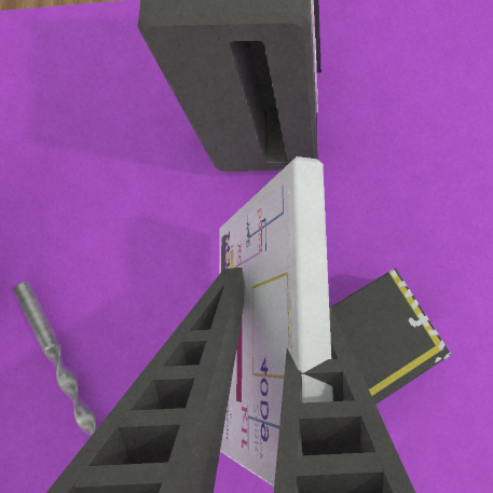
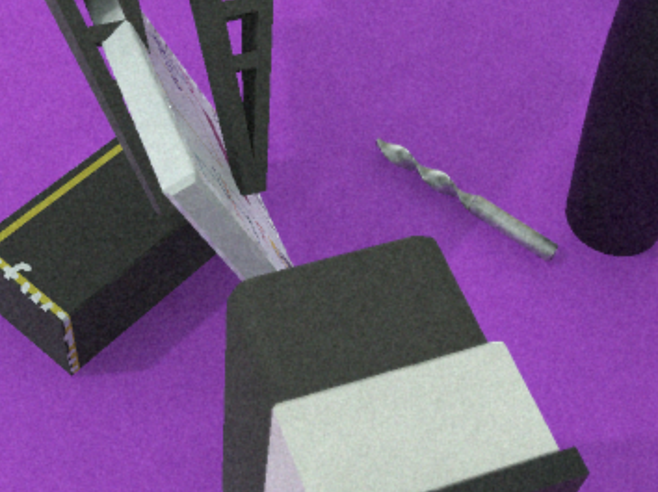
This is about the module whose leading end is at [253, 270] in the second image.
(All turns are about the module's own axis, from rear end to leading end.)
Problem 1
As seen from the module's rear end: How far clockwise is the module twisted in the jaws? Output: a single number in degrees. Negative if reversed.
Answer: 25.4

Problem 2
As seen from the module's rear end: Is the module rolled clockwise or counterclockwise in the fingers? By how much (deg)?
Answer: clockwise, 25.4°

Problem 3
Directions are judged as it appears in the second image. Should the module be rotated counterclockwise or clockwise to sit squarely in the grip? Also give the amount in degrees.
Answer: clockwise, 25.4°

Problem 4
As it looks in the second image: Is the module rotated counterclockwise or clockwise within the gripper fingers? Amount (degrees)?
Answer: counterclockwise, 25.4°

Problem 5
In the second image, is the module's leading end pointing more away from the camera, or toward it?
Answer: toward
